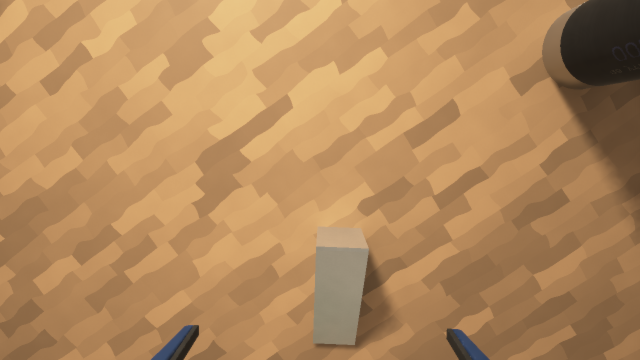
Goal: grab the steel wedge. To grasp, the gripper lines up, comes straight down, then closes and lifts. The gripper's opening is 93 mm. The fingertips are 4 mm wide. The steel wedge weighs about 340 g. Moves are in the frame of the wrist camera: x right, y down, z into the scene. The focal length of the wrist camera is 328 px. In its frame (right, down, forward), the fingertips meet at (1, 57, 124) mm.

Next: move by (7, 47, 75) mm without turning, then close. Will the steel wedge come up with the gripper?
No.
